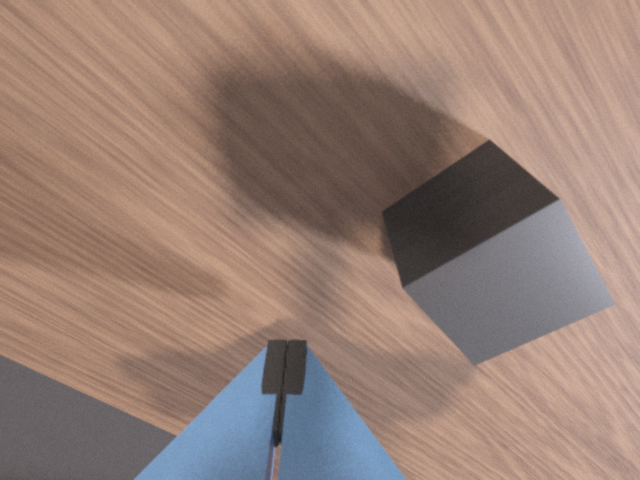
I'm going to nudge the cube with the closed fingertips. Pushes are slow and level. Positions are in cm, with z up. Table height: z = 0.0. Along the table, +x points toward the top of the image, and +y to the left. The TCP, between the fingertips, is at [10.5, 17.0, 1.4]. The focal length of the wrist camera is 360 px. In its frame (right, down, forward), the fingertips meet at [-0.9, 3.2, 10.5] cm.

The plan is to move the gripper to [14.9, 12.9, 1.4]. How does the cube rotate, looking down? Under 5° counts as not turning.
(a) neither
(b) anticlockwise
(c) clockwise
c

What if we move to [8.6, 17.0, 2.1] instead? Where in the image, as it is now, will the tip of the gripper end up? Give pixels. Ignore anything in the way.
[289, 406]

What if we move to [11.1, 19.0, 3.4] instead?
[197, 398]
